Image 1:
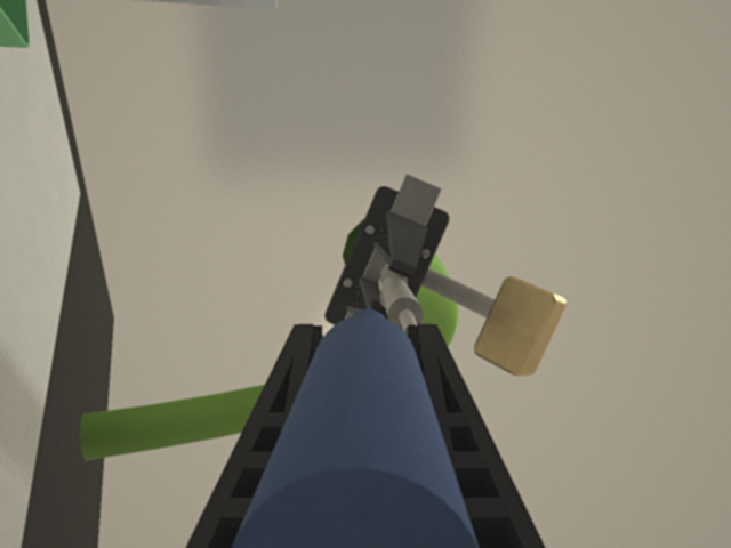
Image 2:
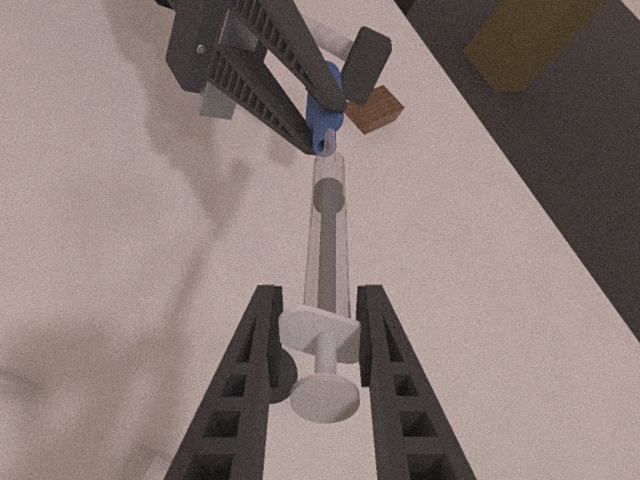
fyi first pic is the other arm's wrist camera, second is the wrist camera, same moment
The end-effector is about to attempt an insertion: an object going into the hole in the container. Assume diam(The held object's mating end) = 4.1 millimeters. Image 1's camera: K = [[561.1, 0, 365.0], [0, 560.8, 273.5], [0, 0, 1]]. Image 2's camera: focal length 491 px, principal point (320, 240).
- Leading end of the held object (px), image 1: (412, 330)
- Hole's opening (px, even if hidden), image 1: (367, 329)
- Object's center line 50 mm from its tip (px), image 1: (400, 303)
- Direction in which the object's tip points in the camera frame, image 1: [-0.01, 0.08, -1.00]
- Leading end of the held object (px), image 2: (329, 132)
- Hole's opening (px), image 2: (324, 146)
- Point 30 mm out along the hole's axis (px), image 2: (324, 183)
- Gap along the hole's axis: 11.9 mm
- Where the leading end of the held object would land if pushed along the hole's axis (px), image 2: (329, 120)
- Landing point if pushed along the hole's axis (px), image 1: (415, 340)
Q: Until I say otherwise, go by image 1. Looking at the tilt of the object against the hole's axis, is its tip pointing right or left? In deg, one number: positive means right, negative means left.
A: 0
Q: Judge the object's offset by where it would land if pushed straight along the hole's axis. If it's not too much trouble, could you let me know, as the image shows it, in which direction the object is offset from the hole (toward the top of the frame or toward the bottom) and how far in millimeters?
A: Toward the bottom of the frame, 2.5 mm
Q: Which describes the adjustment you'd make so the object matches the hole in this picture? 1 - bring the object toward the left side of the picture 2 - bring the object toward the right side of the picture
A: 1
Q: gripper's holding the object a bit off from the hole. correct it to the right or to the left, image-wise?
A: to the left
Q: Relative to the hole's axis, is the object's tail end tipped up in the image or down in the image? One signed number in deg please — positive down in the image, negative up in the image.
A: 1
